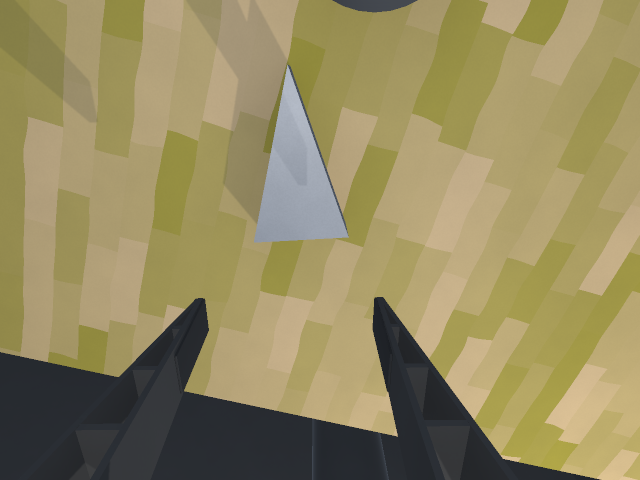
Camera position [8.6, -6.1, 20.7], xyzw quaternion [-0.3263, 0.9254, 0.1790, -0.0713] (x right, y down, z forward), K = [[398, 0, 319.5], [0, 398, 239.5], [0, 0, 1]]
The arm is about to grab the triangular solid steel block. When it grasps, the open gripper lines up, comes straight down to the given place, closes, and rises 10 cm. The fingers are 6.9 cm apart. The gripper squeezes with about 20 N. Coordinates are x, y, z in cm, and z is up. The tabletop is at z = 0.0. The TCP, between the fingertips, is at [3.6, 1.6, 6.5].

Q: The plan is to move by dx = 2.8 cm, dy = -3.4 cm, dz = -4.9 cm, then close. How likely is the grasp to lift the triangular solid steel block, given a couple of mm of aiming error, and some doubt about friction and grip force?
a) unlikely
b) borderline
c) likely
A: c

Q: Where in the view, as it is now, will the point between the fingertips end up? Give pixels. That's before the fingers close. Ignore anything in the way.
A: [293, 181]

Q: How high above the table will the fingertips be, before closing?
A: 1.7 cm
